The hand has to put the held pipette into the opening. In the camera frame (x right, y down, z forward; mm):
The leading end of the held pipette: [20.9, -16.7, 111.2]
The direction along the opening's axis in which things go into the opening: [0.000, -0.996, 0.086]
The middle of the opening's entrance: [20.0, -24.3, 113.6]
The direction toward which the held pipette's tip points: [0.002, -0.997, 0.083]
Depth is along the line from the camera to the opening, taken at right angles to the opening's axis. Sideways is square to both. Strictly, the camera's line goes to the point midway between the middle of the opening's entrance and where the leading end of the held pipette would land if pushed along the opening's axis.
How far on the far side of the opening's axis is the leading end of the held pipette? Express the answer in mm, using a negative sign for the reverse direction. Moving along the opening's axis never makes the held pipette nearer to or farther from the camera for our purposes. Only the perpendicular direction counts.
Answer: -1.6

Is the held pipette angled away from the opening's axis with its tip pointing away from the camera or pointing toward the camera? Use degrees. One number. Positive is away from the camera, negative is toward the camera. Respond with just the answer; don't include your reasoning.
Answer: 0

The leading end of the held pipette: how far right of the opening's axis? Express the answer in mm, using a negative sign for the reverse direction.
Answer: 1.2
